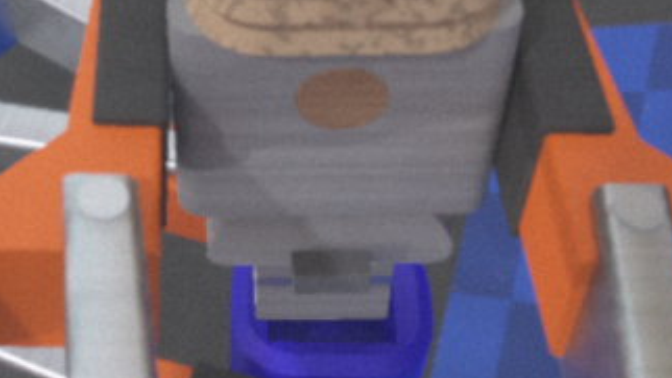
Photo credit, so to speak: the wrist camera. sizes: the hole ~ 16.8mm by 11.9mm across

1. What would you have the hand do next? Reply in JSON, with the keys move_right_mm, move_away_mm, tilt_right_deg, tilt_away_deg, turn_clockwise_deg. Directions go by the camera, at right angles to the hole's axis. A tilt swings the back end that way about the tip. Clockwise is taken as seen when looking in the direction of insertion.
{"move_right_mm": 1.9, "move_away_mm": 0.1, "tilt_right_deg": 2, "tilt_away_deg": -7, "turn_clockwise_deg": 2}
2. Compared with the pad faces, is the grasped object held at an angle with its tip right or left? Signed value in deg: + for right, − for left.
3
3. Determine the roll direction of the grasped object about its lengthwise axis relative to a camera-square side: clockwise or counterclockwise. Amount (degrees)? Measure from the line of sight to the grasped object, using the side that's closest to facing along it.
8° counterclockwise
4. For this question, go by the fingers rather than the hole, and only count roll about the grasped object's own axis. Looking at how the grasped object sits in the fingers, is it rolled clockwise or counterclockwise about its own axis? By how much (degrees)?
0°
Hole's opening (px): [329, 298]
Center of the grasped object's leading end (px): [317, 280]
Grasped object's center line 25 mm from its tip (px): [325, 162]
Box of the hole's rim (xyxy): [265, 255, 397, 344]
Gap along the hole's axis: 5 mm
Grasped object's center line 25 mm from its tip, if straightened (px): [329, 185]
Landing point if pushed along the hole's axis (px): [315, 296]
